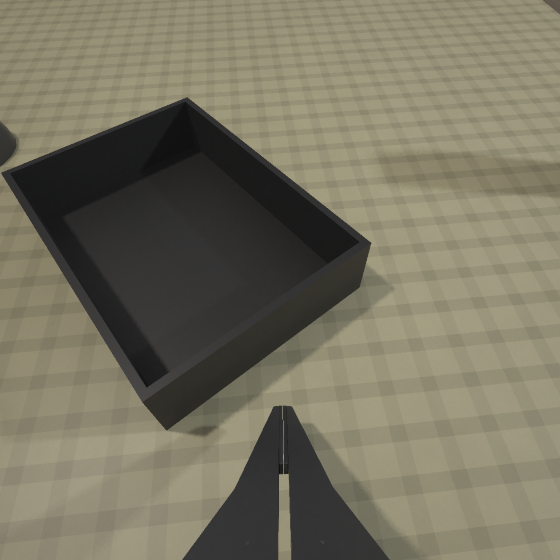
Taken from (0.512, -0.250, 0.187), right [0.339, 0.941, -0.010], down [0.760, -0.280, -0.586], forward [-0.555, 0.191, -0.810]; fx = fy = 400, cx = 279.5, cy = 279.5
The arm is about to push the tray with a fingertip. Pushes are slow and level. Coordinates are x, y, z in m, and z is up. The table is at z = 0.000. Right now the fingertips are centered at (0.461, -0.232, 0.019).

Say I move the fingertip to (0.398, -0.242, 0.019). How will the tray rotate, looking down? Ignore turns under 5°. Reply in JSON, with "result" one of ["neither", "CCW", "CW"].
{"result": "neither"}

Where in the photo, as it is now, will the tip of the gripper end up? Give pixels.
(219, 299)

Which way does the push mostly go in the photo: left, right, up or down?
up

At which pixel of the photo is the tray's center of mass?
(181, 237)

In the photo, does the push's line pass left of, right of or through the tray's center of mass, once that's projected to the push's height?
Through it
